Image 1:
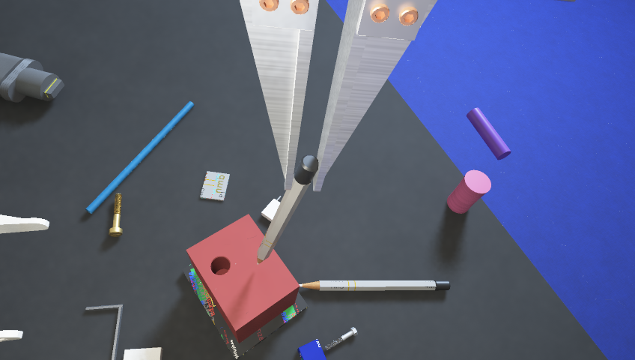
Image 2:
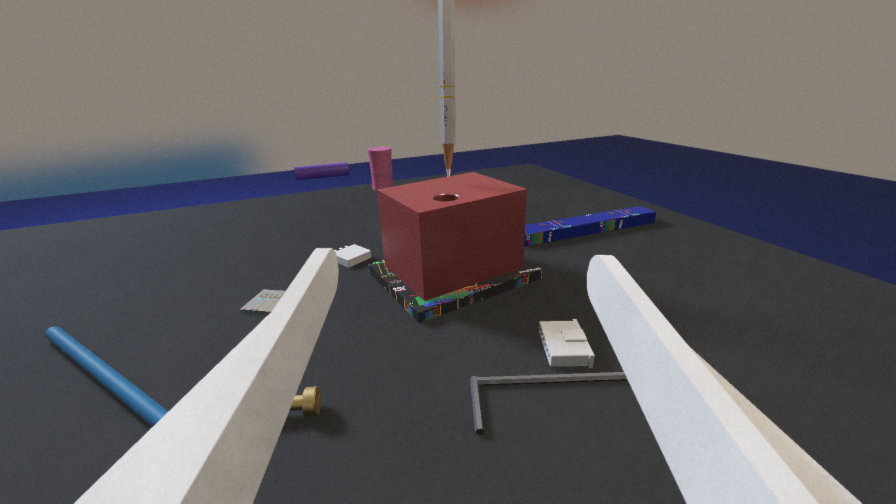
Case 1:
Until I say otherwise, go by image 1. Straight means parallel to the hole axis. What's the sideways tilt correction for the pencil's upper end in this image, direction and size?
Left, 10°
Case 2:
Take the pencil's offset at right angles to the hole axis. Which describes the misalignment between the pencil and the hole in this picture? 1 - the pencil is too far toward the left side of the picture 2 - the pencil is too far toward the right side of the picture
2
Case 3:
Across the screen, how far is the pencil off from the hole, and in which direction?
28.6 mm to the right
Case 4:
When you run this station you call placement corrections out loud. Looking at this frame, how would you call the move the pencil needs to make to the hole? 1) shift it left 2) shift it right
1
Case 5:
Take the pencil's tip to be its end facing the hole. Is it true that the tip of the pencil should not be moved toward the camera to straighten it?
No
